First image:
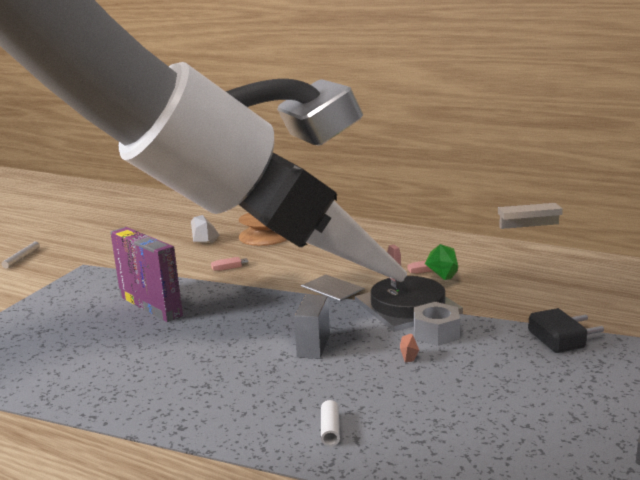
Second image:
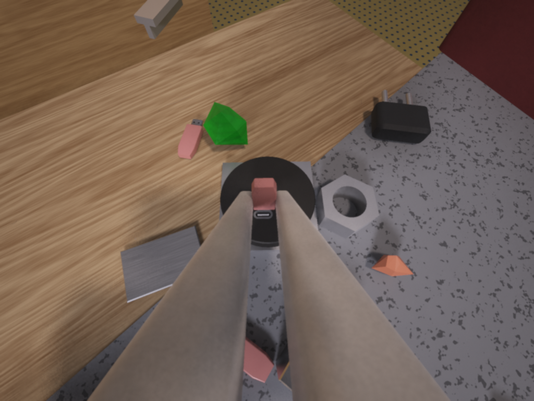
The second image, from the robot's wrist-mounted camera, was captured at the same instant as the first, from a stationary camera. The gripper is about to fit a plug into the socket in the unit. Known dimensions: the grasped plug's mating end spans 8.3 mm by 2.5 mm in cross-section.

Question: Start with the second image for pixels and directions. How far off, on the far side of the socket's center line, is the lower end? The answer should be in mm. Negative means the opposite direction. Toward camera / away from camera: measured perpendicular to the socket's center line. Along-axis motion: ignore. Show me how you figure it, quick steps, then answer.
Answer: The second image: lower end at (264, 209), socket at (263, 214)
The first image: lower end at (394, 286), socket at (392, 292)
Let g be the gap along the axis, d the offset away from the second image's camera, and s the offset to the right in the second image
s ≈ 0.8 mm
In the second image it looks 2.8 mm out along the axis: 0.34 g + 0.94 d - 0.01 s = 2.8
In the first image it looks 4.3 mm out along the axis: 0.91 g + 0.21 d - 0.36 s = 4.3
Solving: g = 4.7 mm, d = 1.3 mm
=> 1.3
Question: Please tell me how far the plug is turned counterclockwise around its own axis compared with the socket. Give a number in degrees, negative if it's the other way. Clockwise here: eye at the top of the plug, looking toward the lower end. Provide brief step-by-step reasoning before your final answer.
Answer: Across its lower end, its midline runs from (257, 209) to (271, 209)
Matched to the socket, that would run from (257, 209) to (271, 209)
So it's rolled about 0°
=> 0
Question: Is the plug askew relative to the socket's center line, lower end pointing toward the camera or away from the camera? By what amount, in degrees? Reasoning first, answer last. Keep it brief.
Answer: Lower end at (264, 209)
30 mm back along its center line: (264, 186)
If it were straight, that would be at (264, 186)
The difference has a component of 0.0 px toward the camera
At about 1.93 px/mm, that's 0.0 / 1.93 = 0.0 mm
Its top leans asin(0.0 / 30) = 0° that way
=> 0°
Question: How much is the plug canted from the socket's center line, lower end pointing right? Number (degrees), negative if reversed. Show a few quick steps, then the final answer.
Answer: Lower end at (264, 209)
30 mm back along its center line: (264, 186)
If it were straight, that would be at (264, 186)
The difference has a component of 0.0 px left
At about 2.16 px/mm, that's 0.0 / 2.16 = 0.0 mm
Its top leans asin(0.0 / 30) = 0° that way
=> 0
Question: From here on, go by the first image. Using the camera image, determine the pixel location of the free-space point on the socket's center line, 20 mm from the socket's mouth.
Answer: (392, 268)
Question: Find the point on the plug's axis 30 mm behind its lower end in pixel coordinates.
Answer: (393, 250)
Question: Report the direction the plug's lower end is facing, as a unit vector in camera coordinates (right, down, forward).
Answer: [0.05, 0.93, 0.35]
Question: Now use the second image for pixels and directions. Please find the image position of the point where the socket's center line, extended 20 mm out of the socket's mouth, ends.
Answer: (262, 201)
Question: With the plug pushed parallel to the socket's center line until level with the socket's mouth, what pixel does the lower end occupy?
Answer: (264, 212)
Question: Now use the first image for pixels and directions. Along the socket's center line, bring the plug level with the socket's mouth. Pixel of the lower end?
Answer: (394, 292)
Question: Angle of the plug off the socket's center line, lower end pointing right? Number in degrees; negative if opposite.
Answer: 0
